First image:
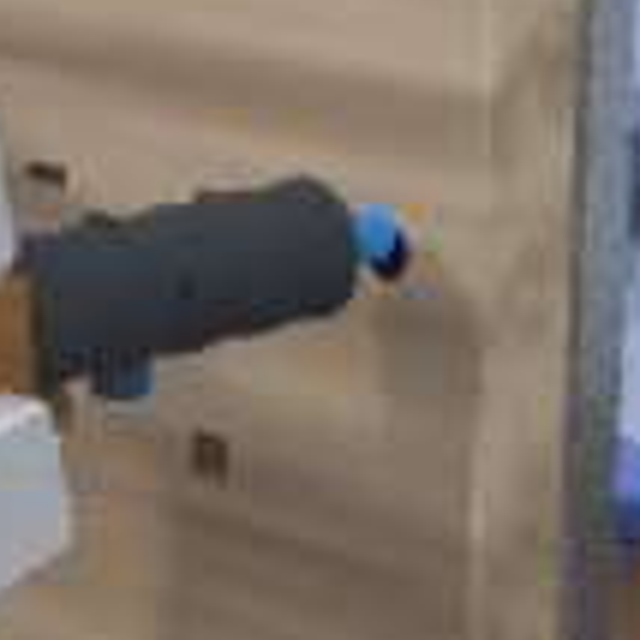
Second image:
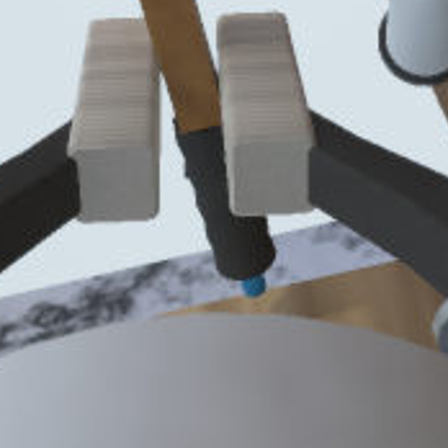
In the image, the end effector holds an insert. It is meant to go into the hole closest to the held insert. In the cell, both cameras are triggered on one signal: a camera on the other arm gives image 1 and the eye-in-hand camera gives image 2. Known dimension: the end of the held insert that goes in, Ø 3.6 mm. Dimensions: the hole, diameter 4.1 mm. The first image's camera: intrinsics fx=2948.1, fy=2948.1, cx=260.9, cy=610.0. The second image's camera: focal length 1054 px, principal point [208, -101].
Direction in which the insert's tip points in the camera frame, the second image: [0.24, 0.89, 0.38]
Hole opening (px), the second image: [282, 324]
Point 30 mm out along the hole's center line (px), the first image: [57, 340]
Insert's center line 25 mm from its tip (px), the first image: [86, 300]
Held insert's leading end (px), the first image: [375, 231]
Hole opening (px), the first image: [385, 251]
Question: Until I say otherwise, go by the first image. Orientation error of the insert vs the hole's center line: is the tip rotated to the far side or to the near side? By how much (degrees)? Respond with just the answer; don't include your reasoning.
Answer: Near side, 1.8 deg
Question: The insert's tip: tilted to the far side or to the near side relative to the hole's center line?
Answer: Near side
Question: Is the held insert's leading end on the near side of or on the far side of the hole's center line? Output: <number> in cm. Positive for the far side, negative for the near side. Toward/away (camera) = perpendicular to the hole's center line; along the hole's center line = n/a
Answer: -0.40
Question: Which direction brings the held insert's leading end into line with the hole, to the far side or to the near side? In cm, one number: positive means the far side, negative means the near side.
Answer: +0.40
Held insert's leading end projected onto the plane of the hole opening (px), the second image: [262, 313]
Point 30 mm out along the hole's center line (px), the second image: [235, 158]
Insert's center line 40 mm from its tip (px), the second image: [188, 67]
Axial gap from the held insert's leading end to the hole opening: 0.47 cm
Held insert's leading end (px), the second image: [255, 288]
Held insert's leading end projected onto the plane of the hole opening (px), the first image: [422, 219]
